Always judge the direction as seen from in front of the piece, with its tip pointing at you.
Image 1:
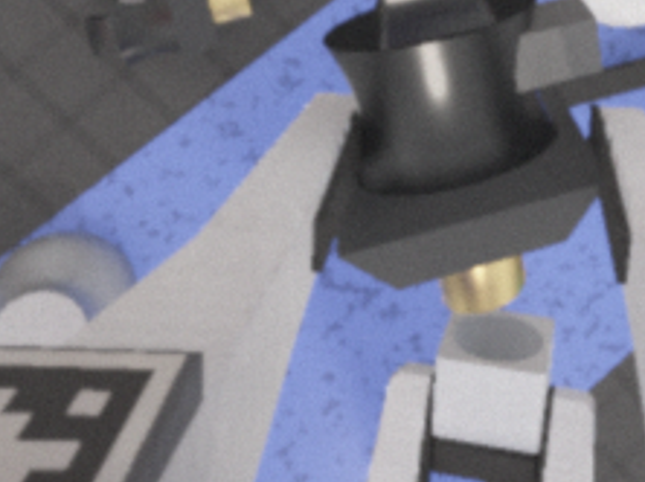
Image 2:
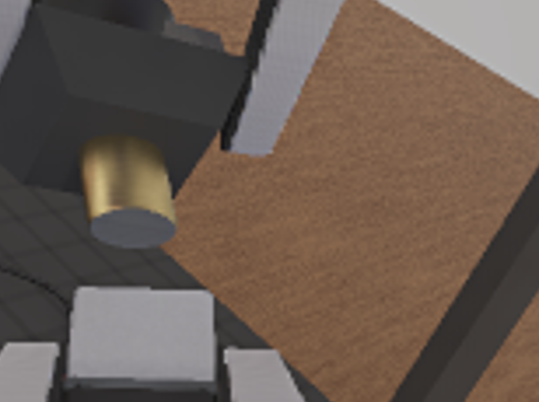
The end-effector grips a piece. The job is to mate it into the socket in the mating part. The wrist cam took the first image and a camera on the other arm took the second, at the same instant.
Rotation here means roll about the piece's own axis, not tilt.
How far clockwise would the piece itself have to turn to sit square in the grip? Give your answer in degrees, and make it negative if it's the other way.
-13
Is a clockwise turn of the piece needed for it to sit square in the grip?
No
